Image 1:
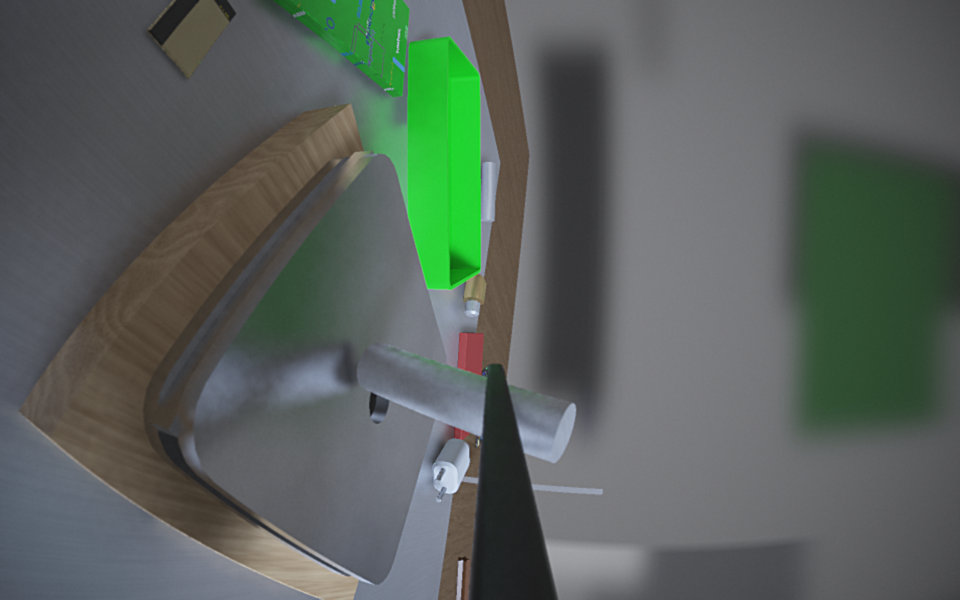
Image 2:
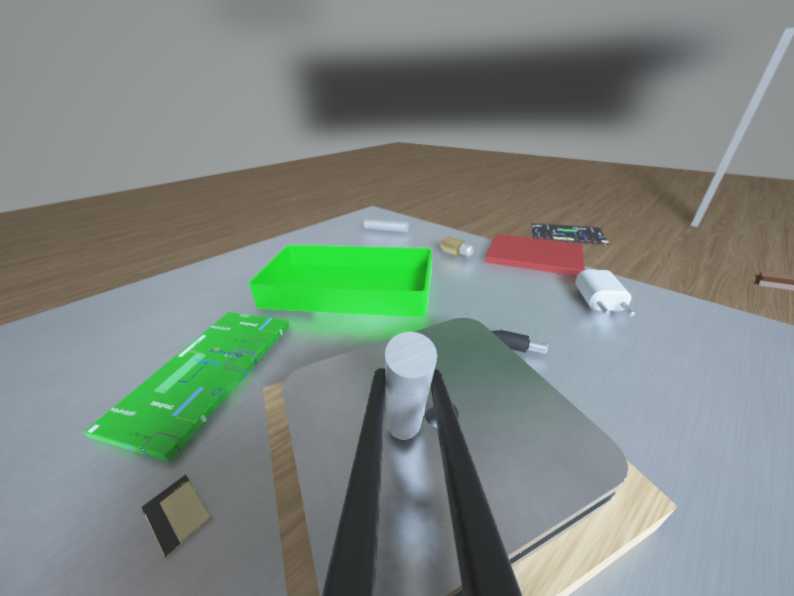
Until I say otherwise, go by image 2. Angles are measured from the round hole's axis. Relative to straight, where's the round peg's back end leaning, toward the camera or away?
It's leaning toward the camera.
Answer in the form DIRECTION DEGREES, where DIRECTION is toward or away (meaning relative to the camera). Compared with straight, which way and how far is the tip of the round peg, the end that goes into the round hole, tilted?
away 18
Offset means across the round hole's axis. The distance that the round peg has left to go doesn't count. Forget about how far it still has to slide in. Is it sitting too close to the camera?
Yes
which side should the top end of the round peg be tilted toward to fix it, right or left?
left
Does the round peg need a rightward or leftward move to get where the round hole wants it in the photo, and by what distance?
Rightward, 17 mm
